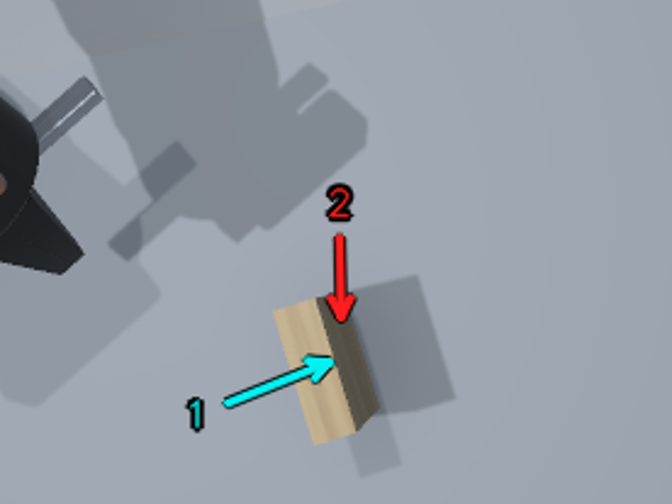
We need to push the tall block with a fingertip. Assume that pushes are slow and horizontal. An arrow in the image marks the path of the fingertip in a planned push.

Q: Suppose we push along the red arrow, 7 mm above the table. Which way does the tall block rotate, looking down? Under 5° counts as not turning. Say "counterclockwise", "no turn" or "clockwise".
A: no turn
